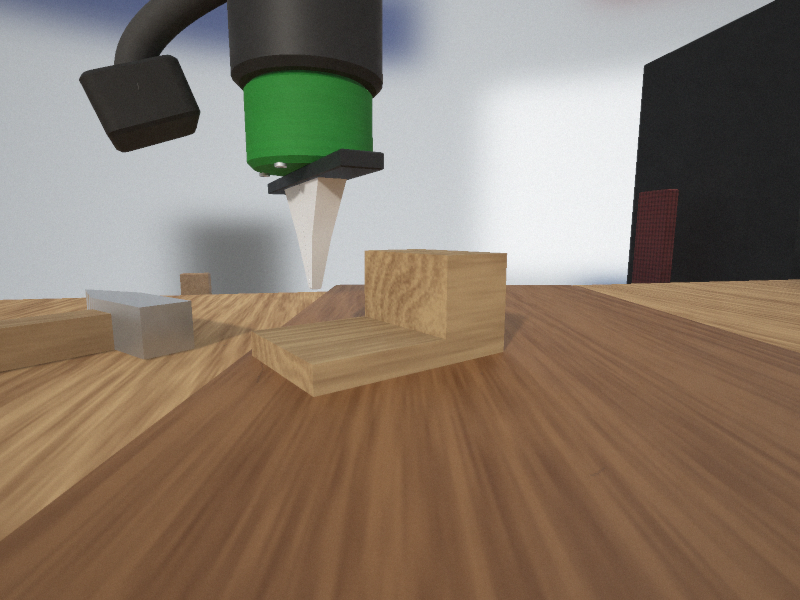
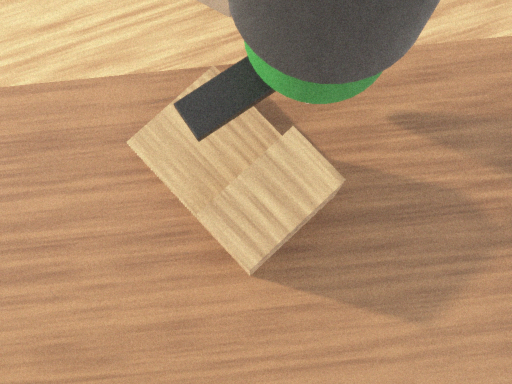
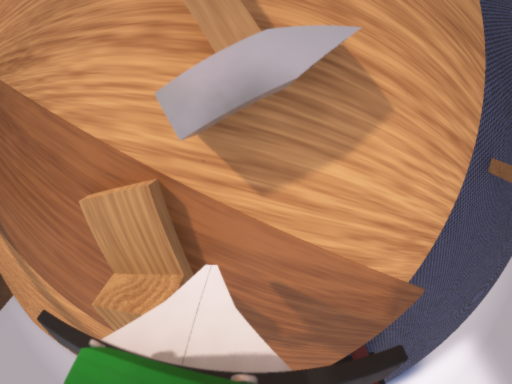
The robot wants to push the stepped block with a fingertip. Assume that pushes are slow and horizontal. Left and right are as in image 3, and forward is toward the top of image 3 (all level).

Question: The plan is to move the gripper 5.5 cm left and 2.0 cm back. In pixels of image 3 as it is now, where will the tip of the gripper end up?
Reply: [125, 283]

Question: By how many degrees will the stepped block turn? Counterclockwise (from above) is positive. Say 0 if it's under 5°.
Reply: 0

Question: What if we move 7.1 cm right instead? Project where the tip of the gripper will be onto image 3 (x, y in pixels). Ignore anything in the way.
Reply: [363, 261]

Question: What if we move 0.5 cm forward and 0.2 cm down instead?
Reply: [212, 255]

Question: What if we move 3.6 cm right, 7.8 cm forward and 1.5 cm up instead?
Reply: [324, 58]

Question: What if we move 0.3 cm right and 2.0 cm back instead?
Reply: [223, 296]
